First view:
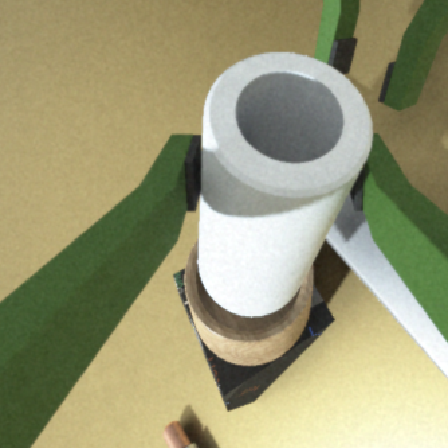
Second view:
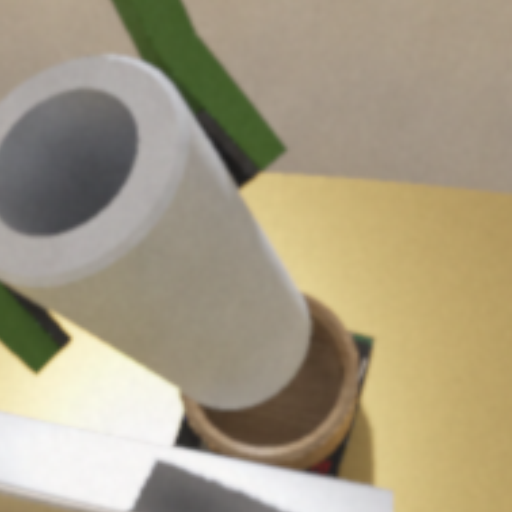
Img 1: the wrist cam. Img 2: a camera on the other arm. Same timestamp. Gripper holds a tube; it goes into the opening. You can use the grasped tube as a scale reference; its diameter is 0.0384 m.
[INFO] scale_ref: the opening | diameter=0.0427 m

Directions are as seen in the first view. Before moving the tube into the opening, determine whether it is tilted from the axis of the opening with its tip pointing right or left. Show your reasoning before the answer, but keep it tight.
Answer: Tip at (252, 255)
50 mm back along its center line: (269, 191)
If it were straight, that would be at (247, 175)
The difference has a component of 20.8 px right
At about 3.53 px/mm, that's 20.8 / 3.53 = 5.9 mm
Its tail end leans asin(5.9 / 50) = 7° that way, so its tip points left
So: left
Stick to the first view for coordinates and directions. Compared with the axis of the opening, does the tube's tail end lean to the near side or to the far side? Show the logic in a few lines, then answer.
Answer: Tip at (252, 255)
50 mm back along its center line: (269, 191)
If it were straight, that would be at (247, 175)
The difference has a component of 16.8 px to the near side
At about 3.13 px/mm, that's 16.8 / 3.13 = 5.4 mm
Its tail end leans asin(5.4 / 50) = 6° that way, so its tip points to the far side
So: near side
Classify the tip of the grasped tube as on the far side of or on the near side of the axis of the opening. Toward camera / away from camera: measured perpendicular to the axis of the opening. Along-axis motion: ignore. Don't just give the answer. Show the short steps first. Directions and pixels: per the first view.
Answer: The first view: tip at (252, 255), opening at (249, 269)
The second view: tip at (232, 332), opening at (266, 371)
Let g be the gap along the axis, d the offset away from the first view's camera, and s the offset to the right in the first view
s ≈ 1.8 mm
In the first view it looks 4.4 mm out along the axis: 0.4 g + 0.92 d - 0.01 s = 4.4
In the second view it looks 11.5 mm out along the axis: 0.27 g - 0.8 d - 0.53 s = 11.5
Solving: g = 26.4 mm, d = -6.7 mm
So: near side
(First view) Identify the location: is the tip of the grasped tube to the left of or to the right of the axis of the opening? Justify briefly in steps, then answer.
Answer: Tip at (252, 255), opening at (249, 269)
Gap along the axis ≈ 26.1 mm
Pushed straight in, it lands at (255, 286)
Its miss has a component of 4.5 px right
Scale that way ≈ 2.55 px/mm
Offset = 4.5 / 2.55 = 1.8 mm
So: right
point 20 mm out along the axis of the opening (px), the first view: (247, 246)
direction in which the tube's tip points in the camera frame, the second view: [0.30, 0.20, 0.93]
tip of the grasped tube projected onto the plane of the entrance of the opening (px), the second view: (244, 361)
